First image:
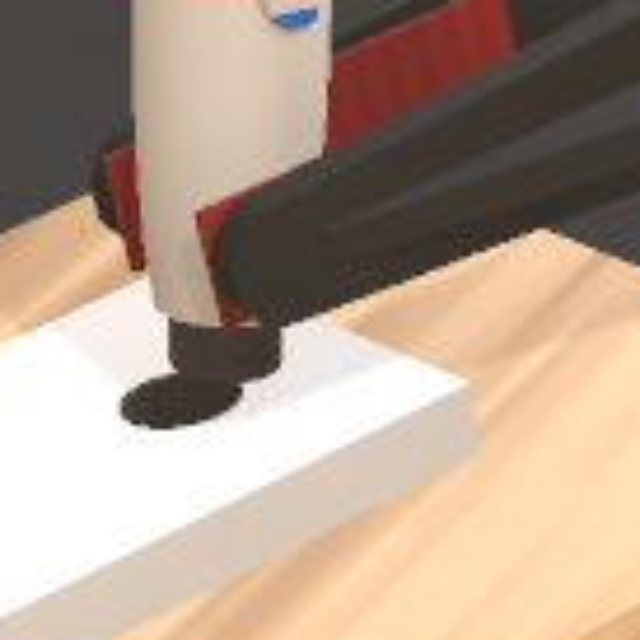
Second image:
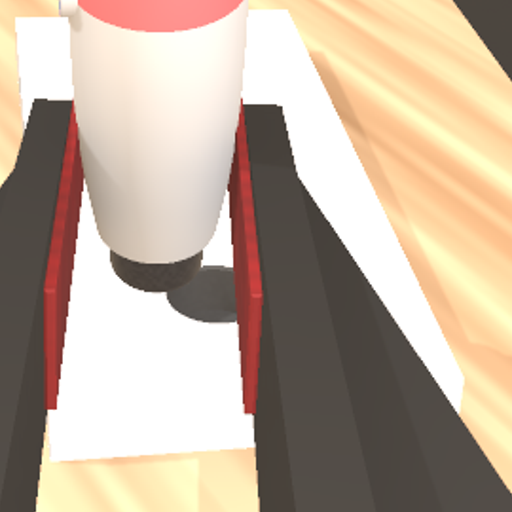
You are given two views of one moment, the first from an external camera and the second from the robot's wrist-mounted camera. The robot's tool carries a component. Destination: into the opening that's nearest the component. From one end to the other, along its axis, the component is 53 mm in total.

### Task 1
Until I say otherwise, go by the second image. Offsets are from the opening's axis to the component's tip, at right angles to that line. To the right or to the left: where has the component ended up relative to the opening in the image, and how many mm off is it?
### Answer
To the left, 6 mm
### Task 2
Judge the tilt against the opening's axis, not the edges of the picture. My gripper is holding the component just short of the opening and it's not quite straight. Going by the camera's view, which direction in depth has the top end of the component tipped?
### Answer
Toward the camera
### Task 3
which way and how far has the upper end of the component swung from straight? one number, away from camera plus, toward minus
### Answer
-11°
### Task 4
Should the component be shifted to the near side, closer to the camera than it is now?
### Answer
No
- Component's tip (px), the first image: (225, 364)
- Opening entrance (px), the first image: (180, 399)
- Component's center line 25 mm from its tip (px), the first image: (231, 63)
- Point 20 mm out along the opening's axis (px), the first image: (139, 174)
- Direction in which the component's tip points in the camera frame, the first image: [-0.07, 0.94, 0.33]
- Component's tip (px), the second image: (156, 261)
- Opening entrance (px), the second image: (216, 293)
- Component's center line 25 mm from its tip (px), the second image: (157, 53)
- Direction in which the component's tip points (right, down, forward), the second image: [-0.02, 0.78, 0.63]
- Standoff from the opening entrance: 5 mm
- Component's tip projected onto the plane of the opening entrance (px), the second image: (155, 301)
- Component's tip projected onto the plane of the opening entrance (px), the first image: (234, 417)
